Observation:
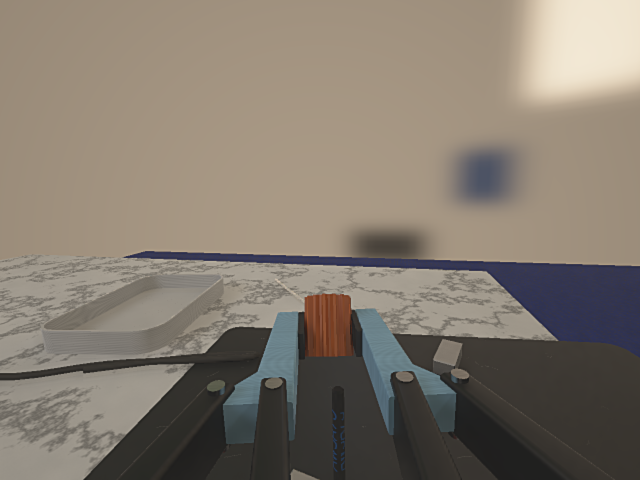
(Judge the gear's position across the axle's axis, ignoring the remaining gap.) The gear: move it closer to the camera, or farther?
Closer
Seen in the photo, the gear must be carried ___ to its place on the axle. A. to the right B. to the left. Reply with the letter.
A
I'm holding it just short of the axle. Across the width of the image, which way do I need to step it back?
To the right.
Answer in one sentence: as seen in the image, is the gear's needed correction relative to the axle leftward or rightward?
Its needed correction is rightward.
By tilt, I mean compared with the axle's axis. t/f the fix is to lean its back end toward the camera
true
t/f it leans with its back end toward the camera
false
